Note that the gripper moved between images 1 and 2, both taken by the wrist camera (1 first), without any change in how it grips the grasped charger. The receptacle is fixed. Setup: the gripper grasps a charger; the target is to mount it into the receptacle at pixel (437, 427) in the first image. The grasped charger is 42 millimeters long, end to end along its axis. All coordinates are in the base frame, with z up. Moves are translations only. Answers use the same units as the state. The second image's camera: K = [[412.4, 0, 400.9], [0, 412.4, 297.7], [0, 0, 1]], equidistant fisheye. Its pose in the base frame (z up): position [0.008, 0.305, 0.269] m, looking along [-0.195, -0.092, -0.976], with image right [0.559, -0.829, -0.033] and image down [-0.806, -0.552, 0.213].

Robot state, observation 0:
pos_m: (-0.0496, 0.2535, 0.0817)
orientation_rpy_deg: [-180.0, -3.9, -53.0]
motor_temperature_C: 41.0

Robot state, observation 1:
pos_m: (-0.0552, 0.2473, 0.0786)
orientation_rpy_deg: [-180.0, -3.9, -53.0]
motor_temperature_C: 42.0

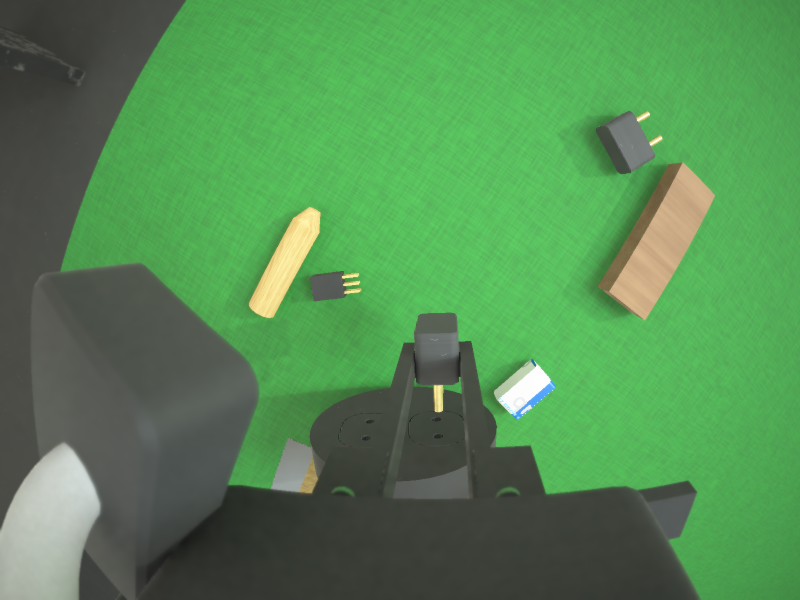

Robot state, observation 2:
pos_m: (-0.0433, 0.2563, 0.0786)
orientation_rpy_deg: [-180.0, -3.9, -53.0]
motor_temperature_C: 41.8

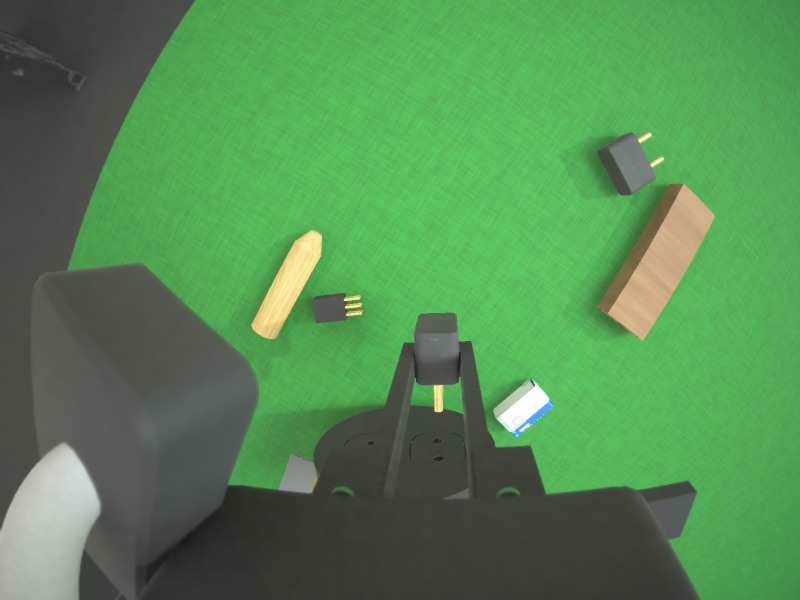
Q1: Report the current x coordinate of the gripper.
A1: -0.0433

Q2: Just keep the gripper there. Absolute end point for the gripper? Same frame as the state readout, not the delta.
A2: (-0.0433, 0.2563, 0.0786)

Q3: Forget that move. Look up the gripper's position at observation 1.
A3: (-0.0552, 0.2473, 0.0786)
